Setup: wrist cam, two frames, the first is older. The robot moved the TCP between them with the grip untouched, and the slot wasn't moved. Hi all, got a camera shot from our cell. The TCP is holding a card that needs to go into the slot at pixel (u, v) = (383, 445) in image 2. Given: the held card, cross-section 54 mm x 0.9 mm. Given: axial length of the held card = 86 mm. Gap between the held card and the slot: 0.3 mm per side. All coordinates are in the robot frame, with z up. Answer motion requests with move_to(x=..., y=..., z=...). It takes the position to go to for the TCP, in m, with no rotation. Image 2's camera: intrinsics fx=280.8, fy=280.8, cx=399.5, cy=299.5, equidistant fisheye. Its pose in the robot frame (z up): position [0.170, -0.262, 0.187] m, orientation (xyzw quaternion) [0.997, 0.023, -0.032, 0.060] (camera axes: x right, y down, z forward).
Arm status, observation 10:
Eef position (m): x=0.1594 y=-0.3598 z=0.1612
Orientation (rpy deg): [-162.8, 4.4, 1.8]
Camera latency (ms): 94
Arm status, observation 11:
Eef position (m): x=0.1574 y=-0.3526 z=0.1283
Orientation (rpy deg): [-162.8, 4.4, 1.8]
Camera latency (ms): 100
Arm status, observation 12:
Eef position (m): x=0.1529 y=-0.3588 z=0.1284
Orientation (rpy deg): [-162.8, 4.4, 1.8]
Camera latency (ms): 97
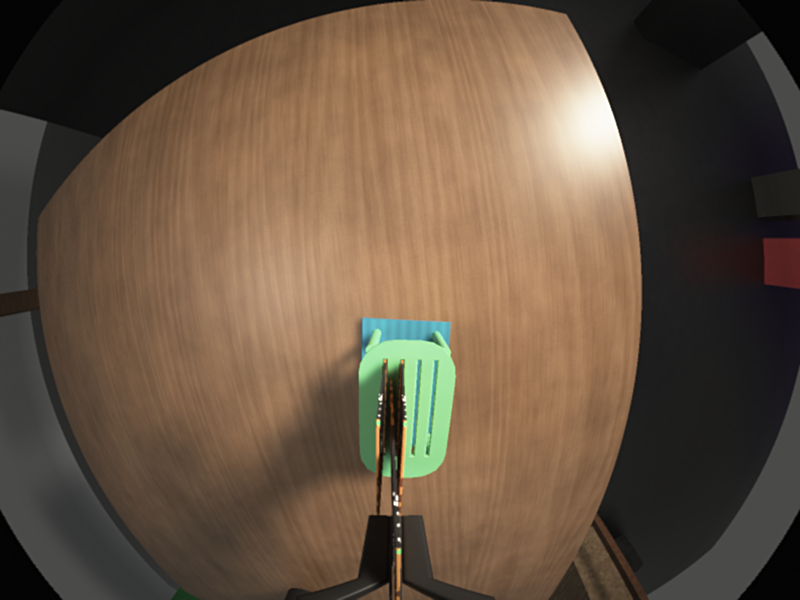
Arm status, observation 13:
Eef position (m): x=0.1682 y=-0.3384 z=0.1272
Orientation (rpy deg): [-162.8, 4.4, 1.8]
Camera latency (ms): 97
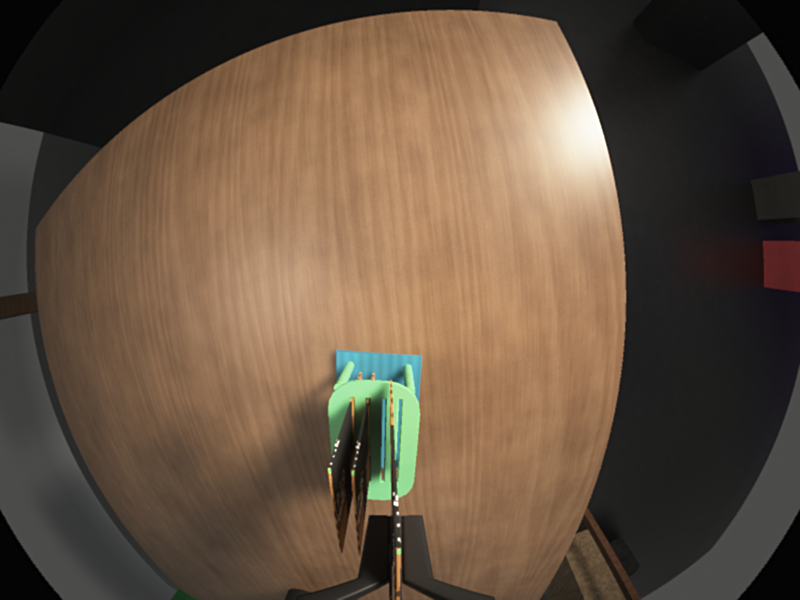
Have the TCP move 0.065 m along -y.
move_to(x=0.1682, y=-0.4034, z=0.1272)
